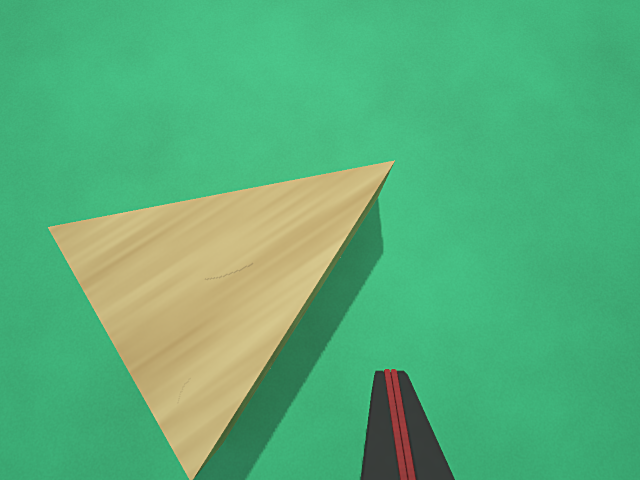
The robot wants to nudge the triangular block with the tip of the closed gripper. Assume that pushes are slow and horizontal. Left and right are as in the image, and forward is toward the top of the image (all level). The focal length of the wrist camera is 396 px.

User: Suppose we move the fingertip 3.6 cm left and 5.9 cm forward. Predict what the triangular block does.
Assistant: It slides, and turns counterclockwise by about 40° (seen from above).

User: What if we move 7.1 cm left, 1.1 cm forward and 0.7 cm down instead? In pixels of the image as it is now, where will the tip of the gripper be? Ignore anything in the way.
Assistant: [145, 334]

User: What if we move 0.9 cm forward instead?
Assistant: [386, 343]
